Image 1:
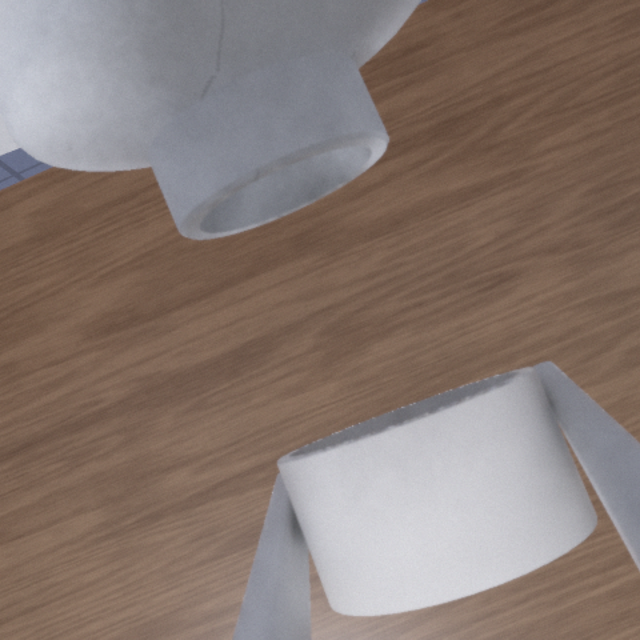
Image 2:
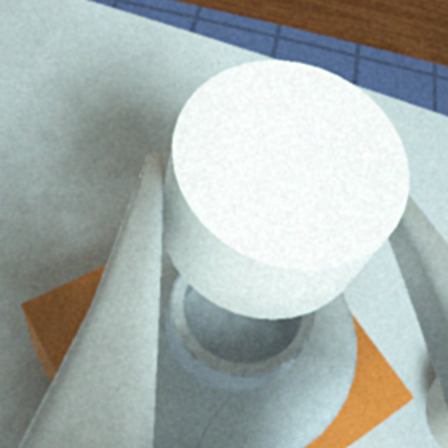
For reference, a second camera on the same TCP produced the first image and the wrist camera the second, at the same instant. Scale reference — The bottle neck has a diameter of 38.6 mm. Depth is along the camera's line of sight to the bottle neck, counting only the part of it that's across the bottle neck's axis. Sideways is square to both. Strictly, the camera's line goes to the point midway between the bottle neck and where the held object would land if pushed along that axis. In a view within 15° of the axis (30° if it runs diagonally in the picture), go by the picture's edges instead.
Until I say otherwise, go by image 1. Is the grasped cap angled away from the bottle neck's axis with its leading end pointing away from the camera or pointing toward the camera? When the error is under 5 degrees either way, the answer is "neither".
neither
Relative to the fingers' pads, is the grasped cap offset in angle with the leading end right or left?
right
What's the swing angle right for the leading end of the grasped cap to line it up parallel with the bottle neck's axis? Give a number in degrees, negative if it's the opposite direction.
-2
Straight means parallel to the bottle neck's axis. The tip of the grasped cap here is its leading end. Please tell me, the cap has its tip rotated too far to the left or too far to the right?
Too far to the right.
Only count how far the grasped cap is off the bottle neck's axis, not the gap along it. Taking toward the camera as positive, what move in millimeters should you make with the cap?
2.5 mm
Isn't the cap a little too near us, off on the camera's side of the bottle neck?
No
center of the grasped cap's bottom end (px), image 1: (401, 414)
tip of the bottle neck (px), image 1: (285, 192)
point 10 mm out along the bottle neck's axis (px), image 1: (308, 245)
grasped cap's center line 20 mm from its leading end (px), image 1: (447, 529)
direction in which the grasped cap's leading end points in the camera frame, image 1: [-0.35, -0.93, 0.12]
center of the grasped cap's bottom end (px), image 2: (265, 219)
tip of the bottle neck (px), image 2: (243, 306)
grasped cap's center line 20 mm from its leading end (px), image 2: (288, 169)
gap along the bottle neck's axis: 42.0 mm
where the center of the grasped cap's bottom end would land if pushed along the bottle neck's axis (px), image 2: (234, 296)
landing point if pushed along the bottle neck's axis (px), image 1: (301, 188)
